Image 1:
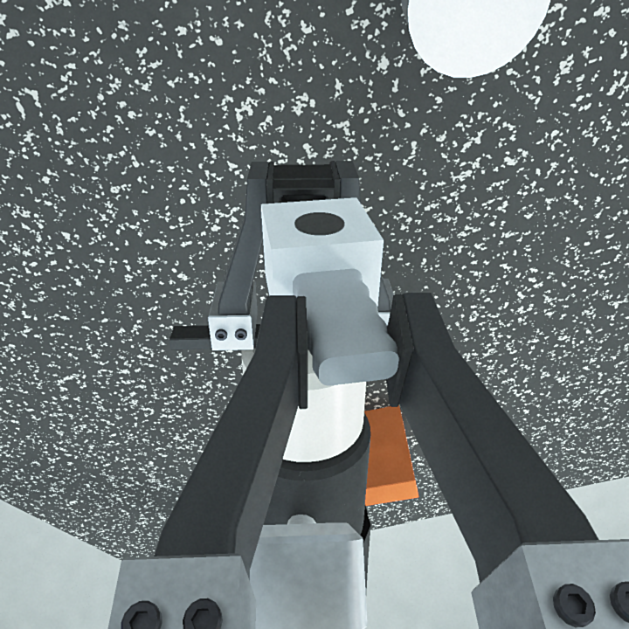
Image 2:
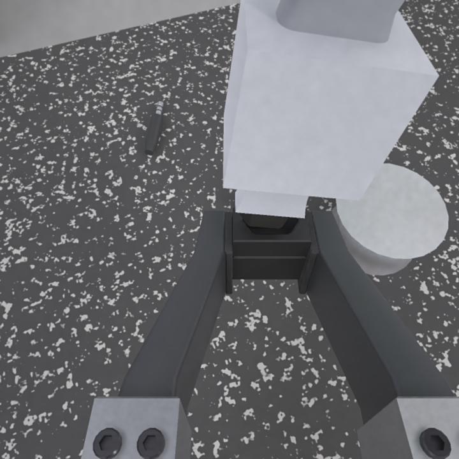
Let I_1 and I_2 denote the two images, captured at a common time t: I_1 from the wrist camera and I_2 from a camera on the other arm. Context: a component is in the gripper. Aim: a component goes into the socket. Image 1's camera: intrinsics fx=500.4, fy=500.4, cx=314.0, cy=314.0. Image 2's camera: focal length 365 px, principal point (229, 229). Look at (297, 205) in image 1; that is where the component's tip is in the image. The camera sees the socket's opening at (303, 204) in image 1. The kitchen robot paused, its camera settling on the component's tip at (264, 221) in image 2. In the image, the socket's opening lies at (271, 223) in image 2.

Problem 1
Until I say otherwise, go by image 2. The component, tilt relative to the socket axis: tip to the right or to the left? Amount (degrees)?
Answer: 7 deg left
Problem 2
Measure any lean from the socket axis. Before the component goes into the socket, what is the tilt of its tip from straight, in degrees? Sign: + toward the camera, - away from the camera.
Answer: +3°
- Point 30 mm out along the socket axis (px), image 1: (306, 246)
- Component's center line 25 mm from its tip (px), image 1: (309, 237)
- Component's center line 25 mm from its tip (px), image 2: (287, 153)
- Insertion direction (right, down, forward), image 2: [0.00, 0.57, 0.82]
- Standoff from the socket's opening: 1.1 mm
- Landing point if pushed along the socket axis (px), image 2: (263, 223)
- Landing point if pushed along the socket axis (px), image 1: (297, 204)
